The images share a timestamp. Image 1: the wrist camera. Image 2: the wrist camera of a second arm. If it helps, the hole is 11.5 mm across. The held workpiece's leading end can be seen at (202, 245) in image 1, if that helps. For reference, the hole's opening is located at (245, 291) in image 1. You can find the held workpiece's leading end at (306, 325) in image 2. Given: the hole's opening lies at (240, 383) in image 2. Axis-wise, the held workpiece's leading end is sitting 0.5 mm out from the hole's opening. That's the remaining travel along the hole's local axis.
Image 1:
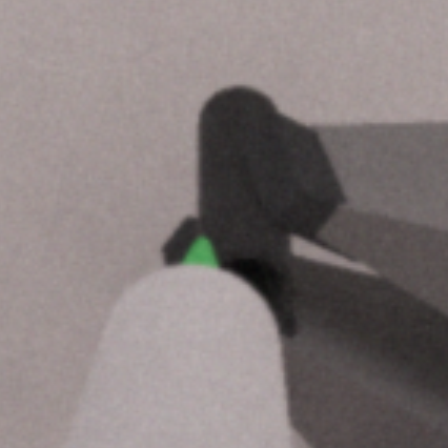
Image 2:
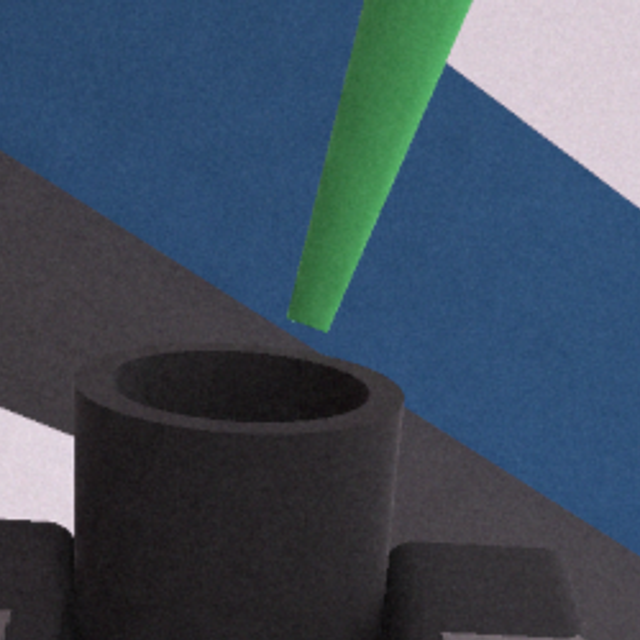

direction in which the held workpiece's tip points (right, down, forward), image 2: [-0.33, 0.92, 0.20]
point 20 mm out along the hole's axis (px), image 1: (249, 376)
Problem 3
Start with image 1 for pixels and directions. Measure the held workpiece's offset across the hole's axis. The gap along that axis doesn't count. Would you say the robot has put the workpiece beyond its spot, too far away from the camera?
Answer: No
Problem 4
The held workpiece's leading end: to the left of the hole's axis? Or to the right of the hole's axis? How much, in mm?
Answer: 6 mm left
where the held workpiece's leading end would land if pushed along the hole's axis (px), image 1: (202, 243)
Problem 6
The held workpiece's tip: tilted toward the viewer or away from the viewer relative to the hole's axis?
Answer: away
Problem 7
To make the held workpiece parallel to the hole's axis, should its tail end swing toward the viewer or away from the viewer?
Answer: away
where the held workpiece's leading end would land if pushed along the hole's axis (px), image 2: (306, 335)
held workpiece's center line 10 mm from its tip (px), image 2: (374, 127)
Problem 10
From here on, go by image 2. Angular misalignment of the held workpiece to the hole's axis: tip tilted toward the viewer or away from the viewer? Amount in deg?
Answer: 13 deg toward
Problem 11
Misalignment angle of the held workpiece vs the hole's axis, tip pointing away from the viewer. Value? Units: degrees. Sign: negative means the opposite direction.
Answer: -13
